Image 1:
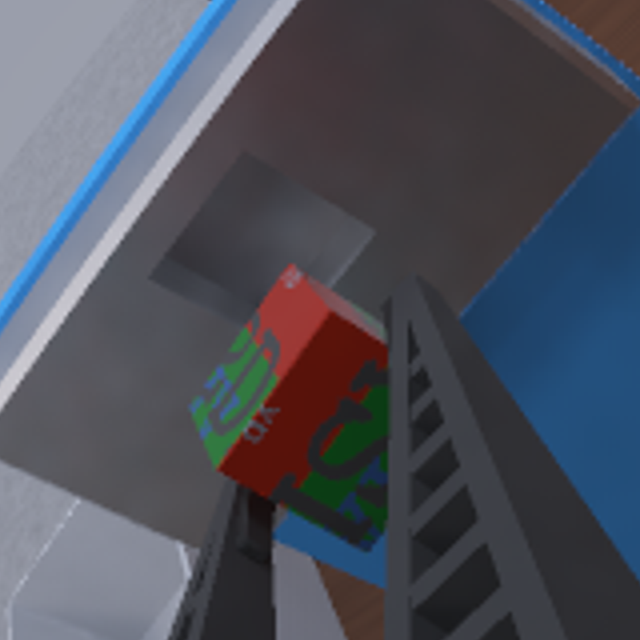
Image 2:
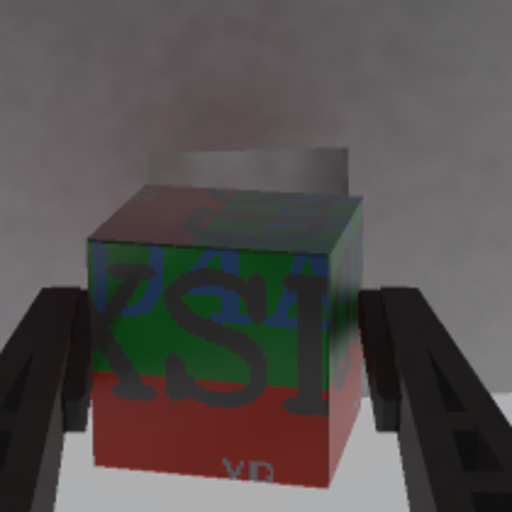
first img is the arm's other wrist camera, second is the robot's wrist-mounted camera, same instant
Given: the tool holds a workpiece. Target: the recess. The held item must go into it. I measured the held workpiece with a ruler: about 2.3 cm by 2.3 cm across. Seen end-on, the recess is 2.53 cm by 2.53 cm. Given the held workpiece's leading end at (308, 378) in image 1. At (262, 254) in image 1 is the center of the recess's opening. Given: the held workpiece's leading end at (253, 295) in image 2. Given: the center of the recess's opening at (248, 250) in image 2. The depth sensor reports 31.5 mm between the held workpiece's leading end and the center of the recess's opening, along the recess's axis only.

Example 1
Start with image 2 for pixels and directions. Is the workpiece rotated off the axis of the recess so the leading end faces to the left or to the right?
Right
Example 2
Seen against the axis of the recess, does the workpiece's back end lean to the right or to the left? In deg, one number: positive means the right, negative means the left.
-14
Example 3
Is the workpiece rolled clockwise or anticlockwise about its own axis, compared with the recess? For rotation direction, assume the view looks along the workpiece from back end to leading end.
Clockwise
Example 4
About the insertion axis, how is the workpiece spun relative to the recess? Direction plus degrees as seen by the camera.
CW 2°
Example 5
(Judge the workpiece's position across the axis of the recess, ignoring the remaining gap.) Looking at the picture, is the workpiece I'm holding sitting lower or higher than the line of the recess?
higher
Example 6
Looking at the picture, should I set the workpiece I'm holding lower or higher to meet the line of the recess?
lower
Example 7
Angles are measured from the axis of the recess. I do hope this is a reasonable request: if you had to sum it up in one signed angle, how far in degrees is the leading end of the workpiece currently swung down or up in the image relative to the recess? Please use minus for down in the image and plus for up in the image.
+5°
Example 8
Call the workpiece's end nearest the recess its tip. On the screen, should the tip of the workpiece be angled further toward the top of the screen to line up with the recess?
No
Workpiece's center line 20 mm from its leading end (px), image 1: (349, 437)
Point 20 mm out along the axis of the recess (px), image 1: (281, 324)
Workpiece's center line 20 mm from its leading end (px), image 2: (207, 364)
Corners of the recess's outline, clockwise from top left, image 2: (143, 154), (348, 147), (352, 345), (151, 352)
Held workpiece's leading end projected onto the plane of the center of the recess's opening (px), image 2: (248, 232)
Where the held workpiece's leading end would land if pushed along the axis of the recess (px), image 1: (275, 261)
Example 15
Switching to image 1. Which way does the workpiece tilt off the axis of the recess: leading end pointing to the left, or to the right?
Left
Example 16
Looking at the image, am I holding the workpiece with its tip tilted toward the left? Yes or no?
Yes
